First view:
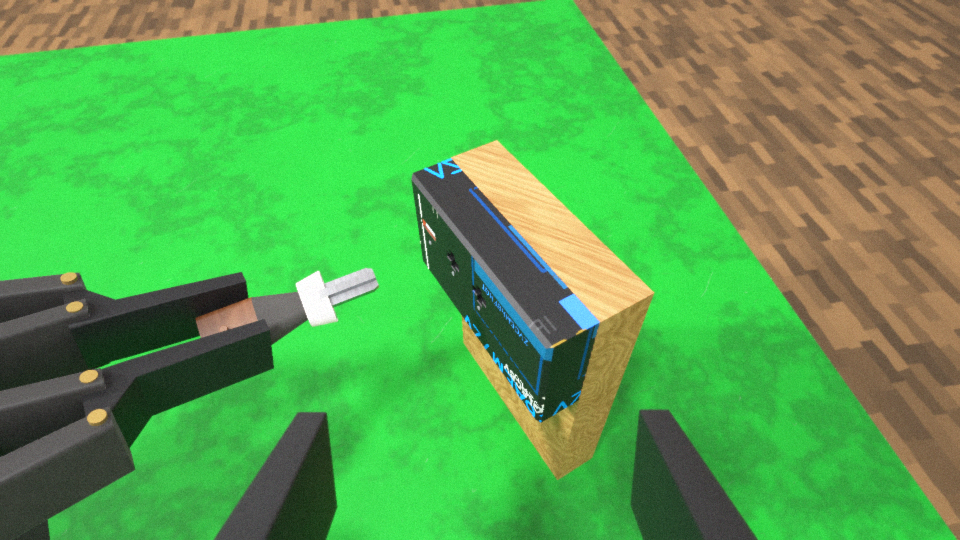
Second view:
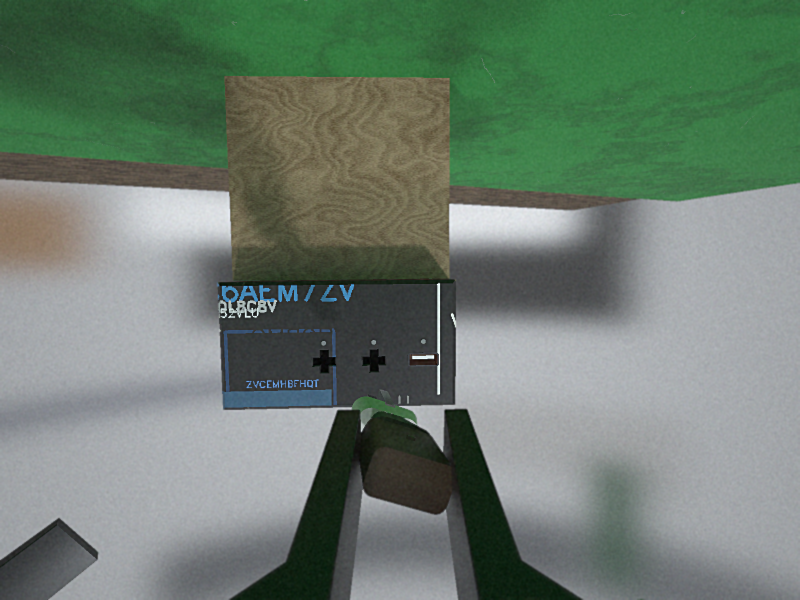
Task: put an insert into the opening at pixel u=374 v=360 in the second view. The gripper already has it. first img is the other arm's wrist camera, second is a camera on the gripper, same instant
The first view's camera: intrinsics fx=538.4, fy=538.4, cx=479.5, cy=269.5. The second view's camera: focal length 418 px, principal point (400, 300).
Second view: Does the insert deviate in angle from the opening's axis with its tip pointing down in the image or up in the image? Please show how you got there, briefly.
Tip at (378, 401)
50 mm back along its center line: (399, 453)
If it were straight, that would be at (376, 467)
The difference has a component of 12.4 px up in the image
At about 4.03 px/mm, that's 12.4 / 4.03 = 3.1 mm
Its back end leans asin(3.1 / 50) = 4° that way, so its tip points down in the image
Final answer: down

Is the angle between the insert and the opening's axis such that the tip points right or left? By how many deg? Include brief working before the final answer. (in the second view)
Tip at (378, 401)
50 mm back along its center line: (399, 453)
If it were straight, that would be at (376, 467)
The difference has a component of 23.4 px right
At about 4.16 px/mm, that's 23.4 / 4.16 = 5.6 mm
Its back end leans asin(5.6 / 50) = 6° that way, so its tip points left
Final answer: left, 6 degrees

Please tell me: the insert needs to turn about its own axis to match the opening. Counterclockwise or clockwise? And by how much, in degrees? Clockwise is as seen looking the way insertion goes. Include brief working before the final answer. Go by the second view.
Across its tip, its midline runs from (369, 398) to (387, 404)
Matched to the opening, that would run from (368, 401) to (388, 400)
So it's rolled about 20° clockwise
Final answer: counterclockwise, 20 degrees

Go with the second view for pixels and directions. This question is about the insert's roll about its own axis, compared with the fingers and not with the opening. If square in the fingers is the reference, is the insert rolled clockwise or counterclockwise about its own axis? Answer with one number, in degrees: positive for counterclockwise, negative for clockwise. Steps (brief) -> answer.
Across its tip, its midline runs from (369, 398) to (387, 404)
Square in the fingers, that would run from (368, 401) to (388, 400)
So it's rolled about 20° clockwise
Final answer: -20

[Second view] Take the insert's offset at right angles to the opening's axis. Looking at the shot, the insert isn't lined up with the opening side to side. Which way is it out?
Right

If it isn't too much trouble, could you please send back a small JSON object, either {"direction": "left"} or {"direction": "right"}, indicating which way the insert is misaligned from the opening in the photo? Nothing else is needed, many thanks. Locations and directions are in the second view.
{"direction": "right"}

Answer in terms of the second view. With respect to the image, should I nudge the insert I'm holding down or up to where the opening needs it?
up

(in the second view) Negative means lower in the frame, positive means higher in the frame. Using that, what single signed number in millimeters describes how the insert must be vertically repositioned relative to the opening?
+7.4 mm

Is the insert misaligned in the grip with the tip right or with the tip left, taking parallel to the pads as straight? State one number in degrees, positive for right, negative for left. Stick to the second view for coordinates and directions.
-9
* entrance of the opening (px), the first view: (452, 261)
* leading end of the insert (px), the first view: (375, 277)
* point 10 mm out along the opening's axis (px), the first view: (431, 270)
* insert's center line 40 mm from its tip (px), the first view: (274, 316)
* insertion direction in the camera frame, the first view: [0.86, -0.40, 0.32]
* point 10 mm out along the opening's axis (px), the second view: (373, 365)
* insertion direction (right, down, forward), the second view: [-0.04, -0.08, 1.00]
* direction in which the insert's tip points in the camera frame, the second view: [-0.15, -0.01, 0.99]
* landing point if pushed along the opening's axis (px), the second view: (379, 377)
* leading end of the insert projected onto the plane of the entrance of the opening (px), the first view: (449, 245)

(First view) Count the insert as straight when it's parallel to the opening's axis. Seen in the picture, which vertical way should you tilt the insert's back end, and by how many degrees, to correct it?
Down, 3°

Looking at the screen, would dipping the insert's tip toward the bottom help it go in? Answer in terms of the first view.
No
